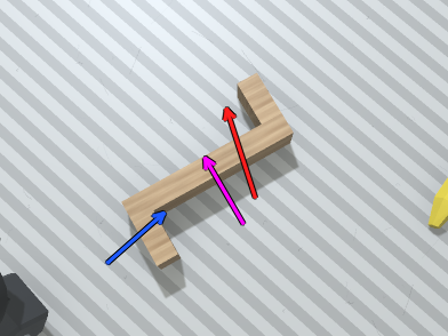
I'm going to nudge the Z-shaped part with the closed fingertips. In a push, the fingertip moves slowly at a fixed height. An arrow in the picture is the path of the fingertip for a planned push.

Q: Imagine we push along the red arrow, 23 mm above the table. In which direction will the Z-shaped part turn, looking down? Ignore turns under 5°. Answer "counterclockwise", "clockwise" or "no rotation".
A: counterclockwise

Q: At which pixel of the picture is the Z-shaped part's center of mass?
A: (208, 171)
